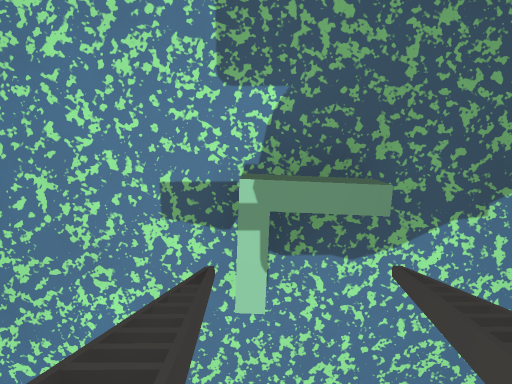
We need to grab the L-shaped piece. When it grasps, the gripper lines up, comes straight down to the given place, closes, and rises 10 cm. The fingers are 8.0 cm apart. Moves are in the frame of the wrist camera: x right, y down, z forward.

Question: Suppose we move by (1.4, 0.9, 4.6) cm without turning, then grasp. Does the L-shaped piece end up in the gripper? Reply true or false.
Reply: false
